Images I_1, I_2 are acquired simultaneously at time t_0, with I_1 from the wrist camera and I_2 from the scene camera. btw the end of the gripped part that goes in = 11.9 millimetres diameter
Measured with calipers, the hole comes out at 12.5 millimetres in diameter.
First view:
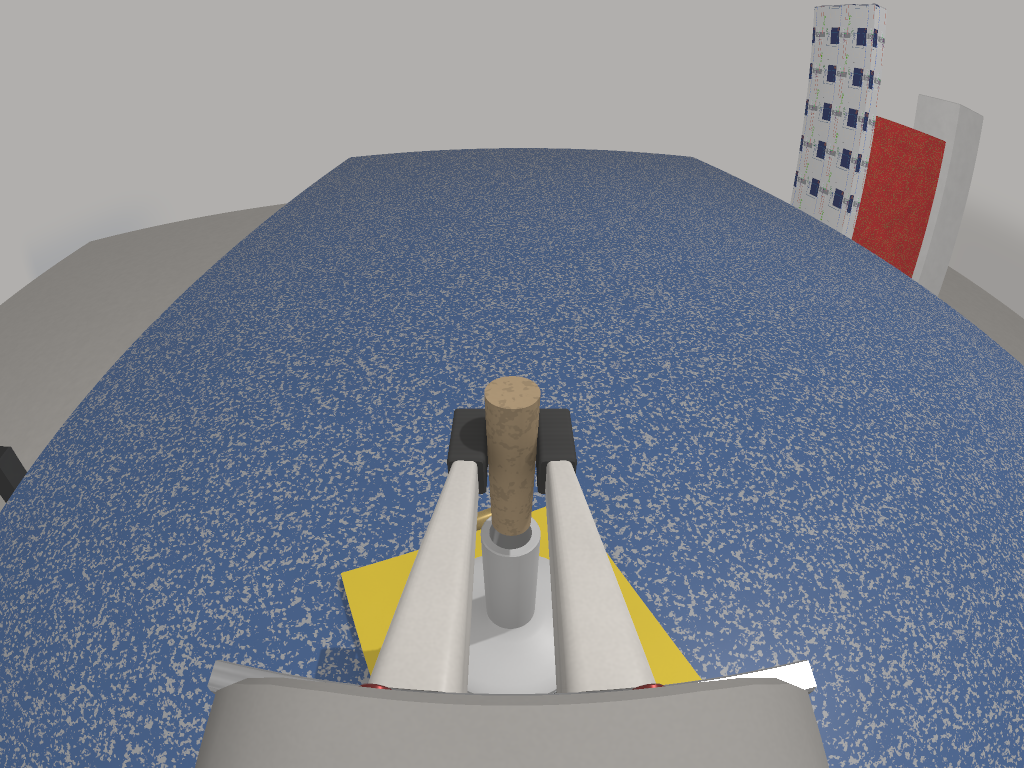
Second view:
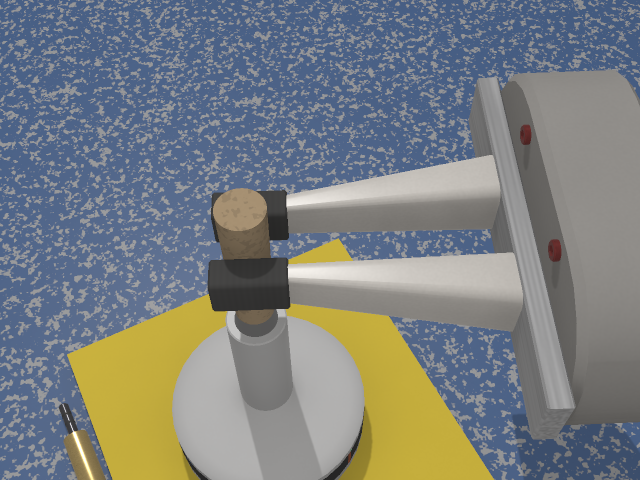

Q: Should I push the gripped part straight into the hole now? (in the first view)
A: Yes. It's lined up and straight, so guide it straight in.
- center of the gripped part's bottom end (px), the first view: (511, 520)
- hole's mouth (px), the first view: (510, 532)
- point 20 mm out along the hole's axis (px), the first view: (510, 485)
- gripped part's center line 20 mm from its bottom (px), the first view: (511, 471)
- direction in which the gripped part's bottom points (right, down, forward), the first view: [-0.01, 0.82, 0.58]
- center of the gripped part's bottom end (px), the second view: (254, 307)
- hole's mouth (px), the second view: (256, 317)
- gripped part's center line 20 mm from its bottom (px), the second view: (248, 268)
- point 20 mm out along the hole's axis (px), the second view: (250, 280)
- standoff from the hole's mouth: 0.6 cm
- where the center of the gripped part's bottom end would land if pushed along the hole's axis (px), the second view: (256, 317)
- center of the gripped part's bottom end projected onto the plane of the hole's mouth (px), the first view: (511, 532)
